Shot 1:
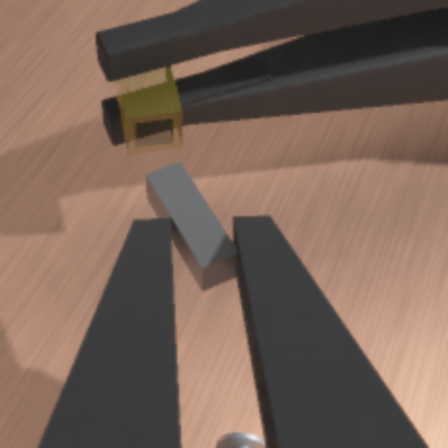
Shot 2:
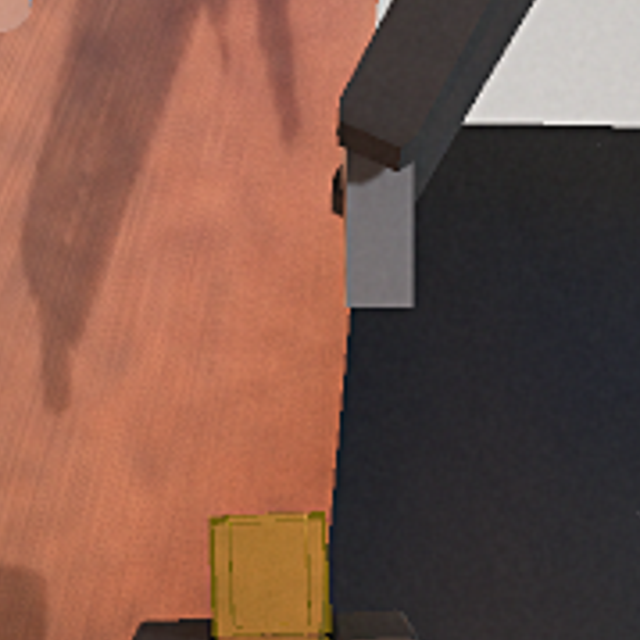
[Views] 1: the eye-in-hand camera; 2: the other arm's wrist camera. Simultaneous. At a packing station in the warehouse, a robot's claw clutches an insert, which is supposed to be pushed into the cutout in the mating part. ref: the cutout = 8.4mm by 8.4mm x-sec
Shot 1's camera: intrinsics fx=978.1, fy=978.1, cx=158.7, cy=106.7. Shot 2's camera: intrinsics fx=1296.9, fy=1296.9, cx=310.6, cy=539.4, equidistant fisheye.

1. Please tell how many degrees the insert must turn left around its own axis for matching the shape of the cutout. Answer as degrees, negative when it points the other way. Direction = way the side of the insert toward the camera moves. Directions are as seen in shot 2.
0
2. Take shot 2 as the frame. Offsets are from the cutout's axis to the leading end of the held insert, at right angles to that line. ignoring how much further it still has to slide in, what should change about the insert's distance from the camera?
make it closer
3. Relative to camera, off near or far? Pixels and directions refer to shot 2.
Far
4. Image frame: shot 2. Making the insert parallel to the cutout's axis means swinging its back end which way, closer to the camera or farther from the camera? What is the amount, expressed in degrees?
farther, 16°
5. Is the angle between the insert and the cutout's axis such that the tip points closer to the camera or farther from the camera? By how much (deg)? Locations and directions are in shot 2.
farther, 16°
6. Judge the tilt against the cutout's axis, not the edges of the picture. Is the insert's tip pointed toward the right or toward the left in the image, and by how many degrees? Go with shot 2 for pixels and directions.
Toward the left, 2°
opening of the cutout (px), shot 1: (154, 133)
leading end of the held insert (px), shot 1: (163, 180)
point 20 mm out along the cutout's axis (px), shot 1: (169, 205)
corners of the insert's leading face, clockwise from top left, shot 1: (145, 174), (180, 161), (180, 185), (146, 198)
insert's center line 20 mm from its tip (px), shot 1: (210, 256)
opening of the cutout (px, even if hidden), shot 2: (267, 518)
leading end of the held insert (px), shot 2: (376, 306)
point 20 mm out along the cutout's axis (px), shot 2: (260, 339)
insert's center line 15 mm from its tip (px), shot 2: (376, 175)
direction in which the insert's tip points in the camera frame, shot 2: [0.00, 0.98, 0.22]
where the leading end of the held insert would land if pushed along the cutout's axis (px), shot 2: (387, 514)
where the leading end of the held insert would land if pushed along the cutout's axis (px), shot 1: (145, 92)
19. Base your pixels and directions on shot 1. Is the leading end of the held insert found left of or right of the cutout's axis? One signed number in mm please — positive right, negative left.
-0.2
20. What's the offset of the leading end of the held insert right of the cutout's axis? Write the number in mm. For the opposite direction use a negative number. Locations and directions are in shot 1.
-0.2
